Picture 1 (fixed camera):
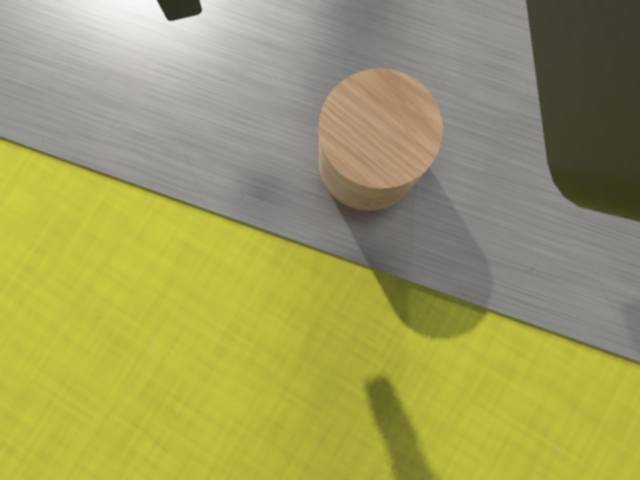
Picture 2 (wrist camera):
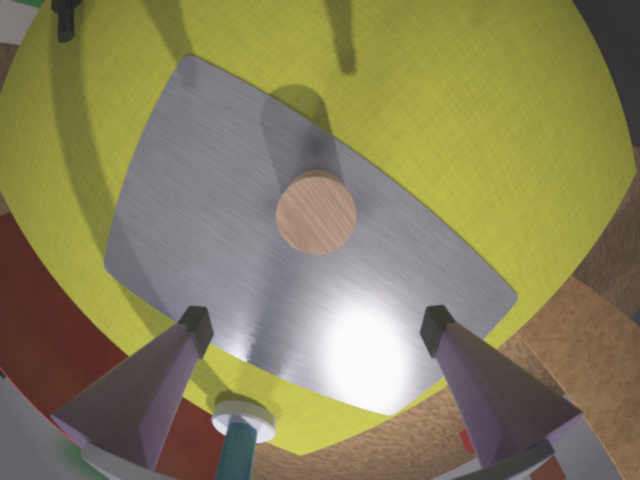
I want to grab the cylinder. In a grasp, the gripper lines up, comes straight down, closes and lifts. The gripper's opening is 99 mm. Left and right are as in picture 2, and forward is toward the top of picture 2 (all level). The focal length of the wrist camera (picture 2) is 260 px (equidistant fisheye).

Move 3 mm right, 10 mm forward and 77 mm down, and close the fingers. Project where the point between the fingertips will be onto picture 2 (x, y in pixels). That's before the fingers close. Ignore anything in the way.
[321, 243]

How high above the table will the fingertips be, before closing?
24 mm

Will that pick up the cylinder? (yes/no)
no
